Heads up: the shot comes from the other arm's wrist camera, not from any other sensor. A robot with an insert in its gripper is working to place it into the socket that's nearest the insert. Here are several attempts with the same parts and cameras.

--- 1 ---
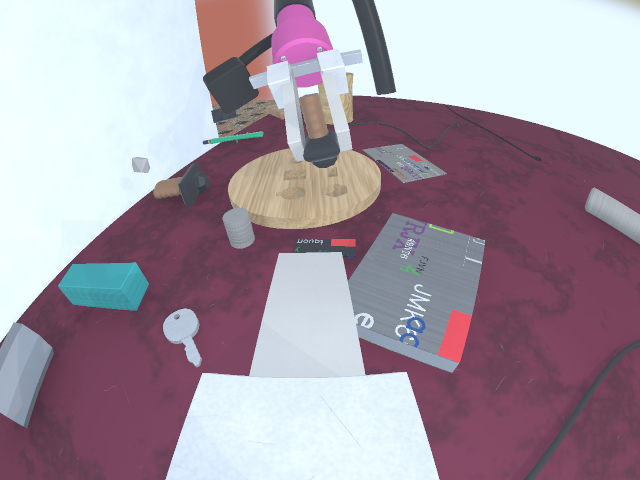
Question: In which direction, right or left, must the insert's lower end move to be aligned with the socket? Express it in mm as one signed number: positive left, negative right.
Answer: -5.7

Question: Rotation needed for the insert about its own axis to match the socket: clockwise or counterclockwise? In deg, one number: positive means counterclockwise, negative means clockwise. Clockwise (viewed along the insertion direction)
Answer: 0

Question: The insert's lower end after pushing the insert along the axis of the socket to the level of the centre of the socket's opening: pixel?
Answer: (327, 190)

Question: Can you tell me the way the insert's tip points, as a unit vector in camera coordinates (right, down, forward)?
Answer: [0.24, 0.81, 0.54]

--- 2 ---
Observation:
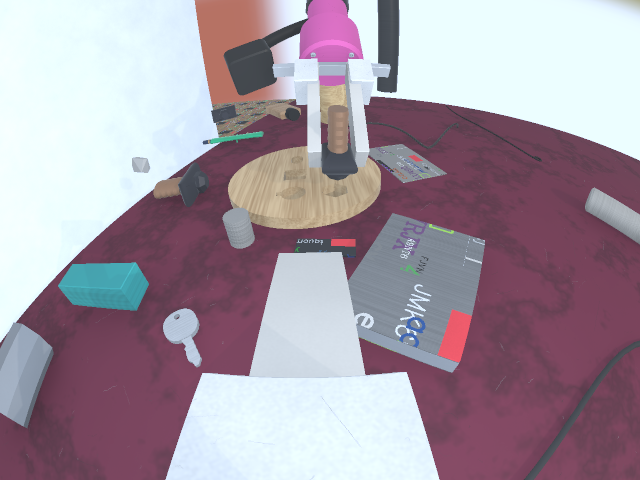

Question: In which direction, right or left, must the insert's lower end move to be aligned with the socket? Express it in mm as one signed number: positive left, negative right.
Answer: +2.3

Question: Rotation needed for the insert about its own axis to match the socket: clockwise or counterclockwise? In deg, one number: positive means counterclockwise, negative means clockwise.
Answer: 0

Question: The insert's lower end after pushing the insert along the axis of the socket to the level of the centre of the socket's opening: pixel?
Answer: (337, 189)

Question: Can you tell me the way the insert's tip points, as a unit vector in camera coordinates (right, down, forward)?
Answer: [0.01, 0.78, 0.63]

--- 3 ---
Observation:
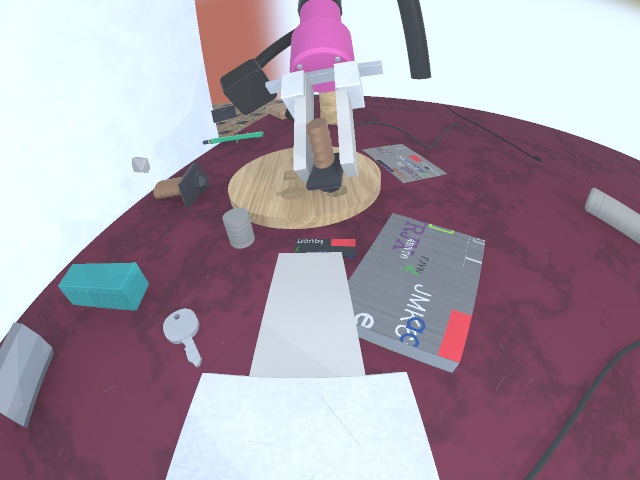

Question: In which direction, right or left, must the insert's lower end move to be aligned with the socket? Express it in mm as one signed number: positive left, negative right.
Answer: -2.6

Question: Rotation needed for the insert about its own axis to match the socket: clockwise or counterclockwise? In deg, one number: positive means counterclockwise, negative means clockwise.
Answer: +9

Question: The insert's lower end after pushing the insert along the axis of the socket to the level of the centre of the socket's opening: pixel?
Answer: (331, 192)

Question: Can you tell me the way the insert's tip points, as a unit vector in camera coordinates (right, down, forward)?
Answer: [0.22, 0.75, 0.63]

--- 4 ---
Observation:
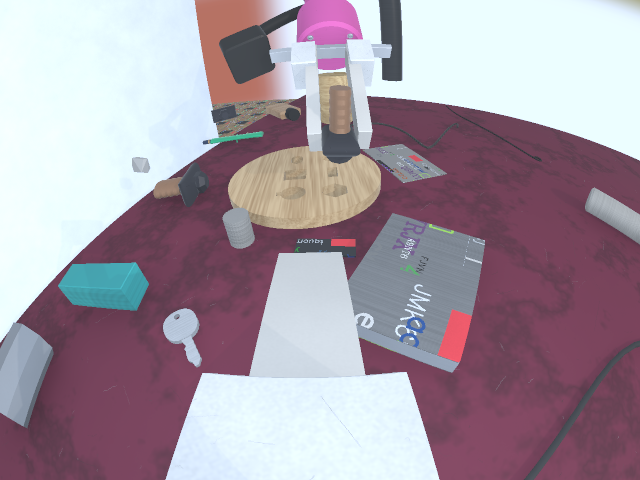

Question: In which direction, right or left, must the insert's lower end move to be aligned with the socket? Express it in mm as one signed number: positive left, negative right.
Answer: +4.0

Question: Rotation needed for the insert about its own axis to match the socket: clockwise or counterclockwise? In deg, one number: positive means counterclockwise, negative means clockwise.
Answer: +1

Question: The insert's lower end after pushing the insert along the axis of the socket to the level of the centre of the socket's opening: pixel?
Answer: (339, 192)

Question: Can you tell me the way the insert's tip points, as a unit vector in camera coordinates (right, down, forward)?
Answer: [0.01, 0.77, 0.63]

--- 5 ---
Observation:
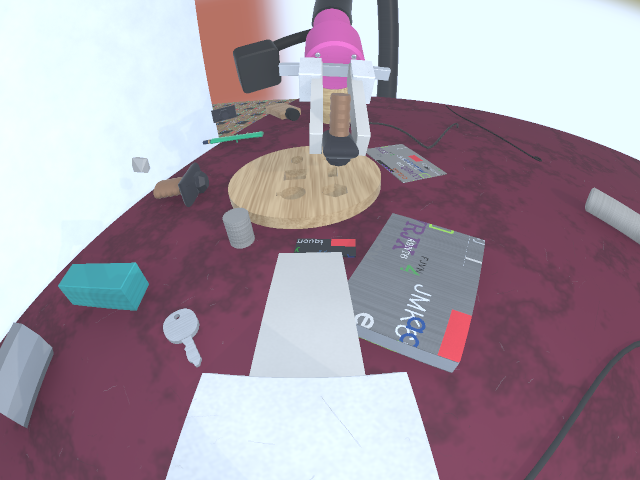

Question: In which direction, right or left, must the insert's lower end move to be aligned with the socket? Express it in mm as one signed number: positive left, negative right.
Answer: +3.0

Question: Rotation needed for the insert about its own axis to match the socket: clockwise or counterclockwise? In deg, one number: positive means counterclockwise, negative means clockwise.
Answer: 0

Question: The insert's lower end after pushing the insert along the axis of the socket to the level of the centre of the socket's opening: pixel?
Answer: (338, 186)

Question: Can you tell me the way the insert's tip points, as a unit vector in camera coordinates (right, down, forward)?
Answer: [-0.02, 0.82, 0.57]

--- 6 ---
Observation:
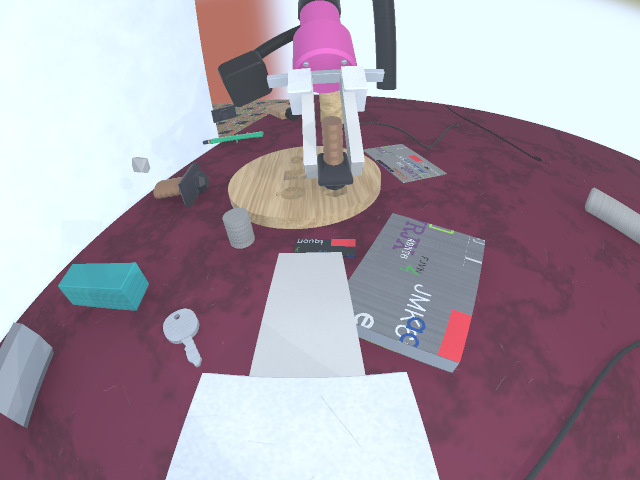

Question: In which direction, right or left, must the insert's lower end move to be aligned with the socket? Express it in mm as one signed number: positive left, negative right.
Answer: 0.0

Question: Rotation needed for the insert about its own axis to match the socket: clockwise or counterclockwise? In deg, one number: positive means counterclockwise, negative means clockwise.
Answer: 0

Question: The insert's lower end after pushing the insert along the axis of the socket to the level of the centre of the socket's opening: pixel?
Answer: (334, 190)

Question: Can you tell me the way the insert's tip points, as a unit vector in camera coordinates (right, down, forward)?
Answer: [0.06, 0.77, 0.64]
